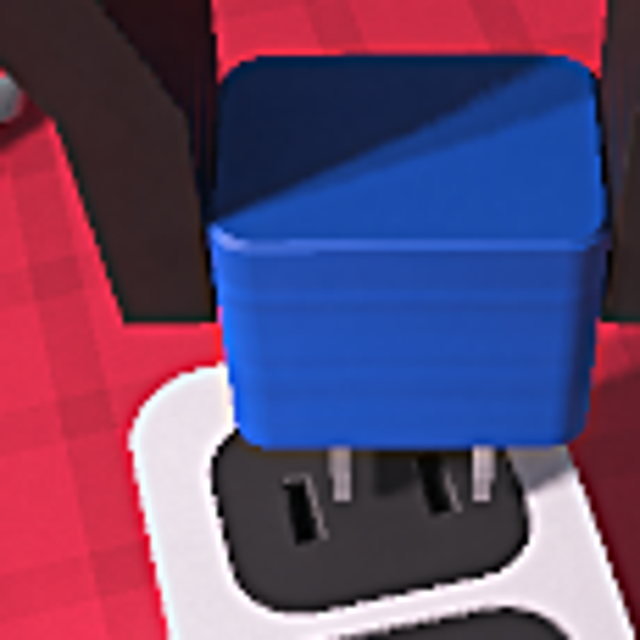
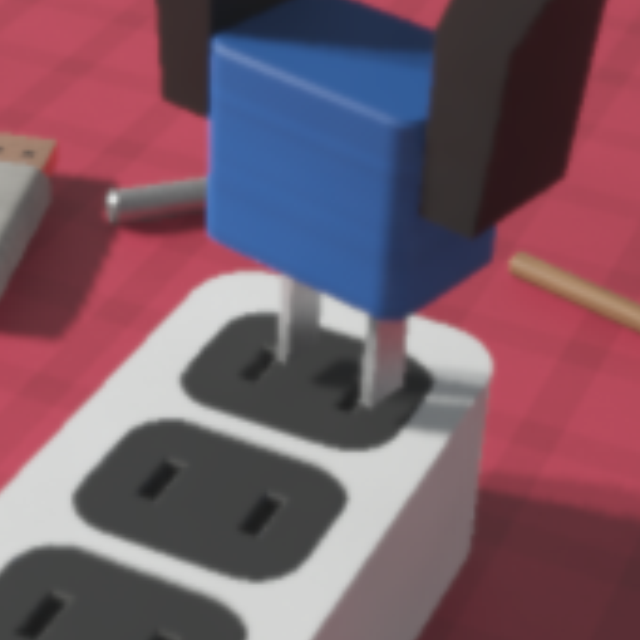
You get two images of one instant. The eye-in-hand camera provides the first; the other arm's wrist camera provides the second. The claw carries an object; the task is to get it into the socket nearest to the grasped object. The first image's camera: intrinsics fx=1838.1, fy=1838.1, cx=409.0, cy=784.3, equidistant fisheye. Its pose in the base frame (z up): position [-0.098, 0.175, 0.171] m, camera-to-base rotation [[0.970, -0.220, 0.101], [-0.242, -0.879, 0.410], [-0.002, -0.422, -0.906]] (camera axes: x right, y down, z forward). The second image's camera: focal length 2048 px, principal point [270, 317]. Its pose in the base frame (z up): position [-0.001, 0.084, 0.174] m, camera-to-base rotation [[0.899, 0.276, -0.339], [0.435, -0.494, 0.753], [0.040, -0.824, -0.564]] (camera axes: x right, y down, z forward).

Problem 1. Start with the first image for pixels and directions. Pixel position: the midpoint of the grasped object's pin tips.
[412, 474]

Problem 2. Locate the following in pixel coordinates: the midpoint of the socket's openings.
[369, 494]

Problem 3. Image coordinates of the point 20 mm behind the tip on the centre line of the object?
[410, 336]

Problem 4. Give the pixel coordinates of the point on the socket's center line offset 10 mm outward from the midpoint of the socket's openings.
[366, 431]

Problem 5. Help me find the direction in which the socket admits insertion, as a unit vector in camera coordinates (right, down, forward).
[0.00, 0.42, 0.91]

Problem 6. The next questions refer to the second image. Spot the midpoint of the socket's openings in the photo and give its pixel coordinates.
[307, 378]

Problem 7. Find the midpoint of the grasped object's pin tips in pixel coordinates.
[339, 374]

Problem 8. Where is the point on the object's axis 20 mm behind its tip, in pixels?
[350, 232]

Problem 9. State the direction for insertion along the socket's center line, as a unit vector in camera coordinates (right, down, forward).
[-0.04, 0.82, 0.56]

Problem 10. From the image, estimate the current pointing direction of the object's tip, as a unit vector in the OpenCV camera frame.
[-0.04, 0.83, 0.55]

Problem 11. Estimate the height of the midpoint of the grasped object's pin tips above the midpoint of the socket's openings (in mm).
2.0

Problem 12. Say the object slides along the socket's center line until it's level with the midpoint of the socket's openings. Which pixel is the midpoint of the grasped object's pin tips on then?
[338, 388]

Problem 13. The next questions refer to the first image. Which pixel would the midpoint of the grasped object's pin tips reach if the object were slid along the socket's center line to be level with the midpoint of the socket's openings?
[412, 486]

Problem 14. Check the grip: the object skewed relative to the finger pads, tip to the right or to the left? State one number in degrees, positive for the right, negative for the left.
+0.4

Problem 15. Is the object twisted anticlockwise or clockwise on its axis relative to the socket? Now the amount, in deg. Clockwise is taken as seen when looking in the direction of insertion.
14.0° clockwise

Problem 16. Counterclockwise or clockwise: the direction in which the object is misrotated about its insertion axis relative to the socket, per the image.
clockwise

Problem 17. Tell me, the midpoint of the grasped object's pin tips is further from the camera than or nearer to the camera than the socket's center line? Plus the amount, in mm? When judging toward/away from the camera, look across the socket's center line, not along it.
0.8 mm further

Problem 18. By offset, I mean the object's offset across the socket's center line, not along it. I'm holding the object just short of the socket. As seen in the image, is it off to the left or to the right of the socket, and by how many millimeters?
To the right, 4.0 mm

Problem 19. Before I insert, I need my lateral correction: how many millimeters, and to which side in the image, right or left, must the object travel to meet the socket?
4.0 mm, left

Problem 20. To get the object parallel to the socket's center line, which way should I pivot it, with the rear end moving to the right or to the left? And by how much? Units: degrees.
0.3° right

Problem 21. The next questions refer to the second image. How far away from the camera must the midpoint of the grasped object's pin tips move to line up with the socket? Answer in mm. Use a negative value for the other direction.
+1.7

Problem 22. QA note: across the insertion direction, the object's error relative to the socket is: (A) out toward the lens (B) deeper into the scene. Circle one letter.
A
